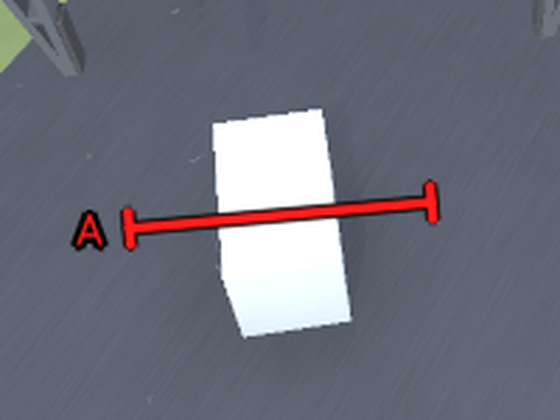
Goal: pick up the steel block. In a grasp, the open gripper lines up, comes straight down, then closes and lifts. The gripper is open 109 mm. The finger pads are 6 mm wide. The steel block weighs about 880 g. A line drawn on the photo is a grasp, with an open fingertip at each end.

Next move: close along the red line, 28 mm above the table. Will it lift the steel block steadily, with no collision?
Yes
